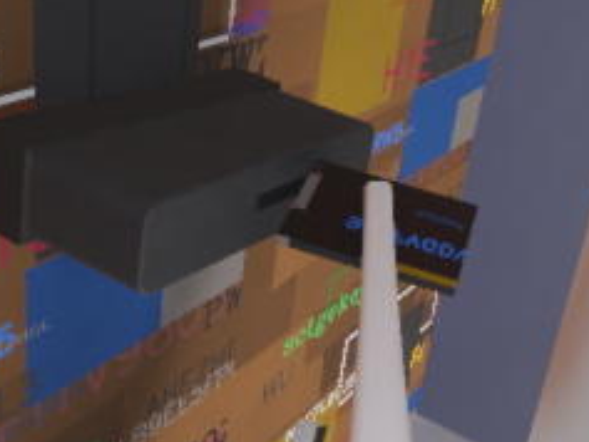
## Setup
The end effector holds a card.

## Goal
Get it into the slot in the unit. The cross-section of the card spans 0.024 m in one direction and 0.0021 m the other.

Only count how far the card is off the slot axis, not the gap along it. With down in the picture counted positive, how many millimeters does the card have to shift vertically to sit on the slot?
-2 mm
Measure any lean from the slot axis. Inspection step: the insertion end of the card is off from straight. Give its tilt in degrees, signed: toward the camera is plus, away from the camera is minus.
18°
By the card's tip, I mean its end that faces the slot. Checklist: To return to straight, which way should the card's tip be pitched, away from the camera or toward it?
The tip should be pitched 18° away from the camera.
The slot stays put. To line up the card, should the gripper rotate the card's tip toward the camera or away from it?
Rotate the tip 18° away from the camera.
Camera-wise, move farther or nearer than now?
Farther
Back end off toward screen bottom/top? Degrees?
Toward screen top, 6°
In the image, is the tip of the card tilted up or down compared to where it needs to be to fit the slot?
down
